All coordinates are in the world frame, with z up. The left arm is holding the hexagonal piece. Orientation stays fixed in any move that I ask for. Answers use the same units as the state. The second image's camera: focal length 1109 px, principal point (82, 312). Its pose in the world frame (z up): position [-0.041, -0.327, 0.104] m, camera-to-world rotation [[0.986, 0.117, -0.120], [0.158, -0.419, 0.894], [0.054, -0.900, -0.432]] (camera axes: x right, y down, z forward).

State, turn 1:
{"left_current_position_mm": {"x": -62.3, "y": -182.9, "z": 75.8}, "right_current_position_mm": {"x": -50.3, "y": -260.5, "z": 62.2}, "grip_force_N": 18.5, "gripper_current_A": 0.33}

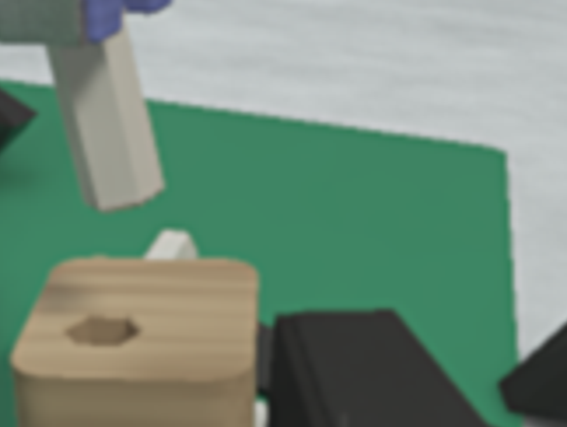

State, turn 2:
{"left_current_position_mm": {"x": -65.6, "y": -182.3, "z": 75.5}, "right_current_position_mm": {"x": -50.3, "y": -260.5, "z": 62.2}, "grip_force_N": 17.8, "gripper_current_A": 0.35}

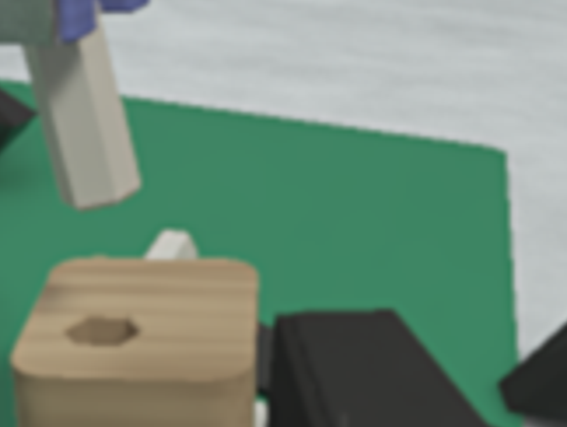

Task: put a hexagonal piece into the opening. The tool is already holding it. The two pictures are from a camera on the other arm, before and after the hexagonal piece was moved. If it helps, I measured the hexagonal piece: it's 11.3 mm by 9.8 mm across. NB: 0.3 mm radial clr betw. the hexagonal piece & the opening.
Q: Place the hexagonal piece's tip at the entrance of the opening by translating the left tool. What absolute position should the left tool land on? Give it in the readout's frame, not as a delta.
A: {"x": -64.9, "y": -177.7, "z": 53.2}

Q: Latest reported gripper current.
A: 0.35 A
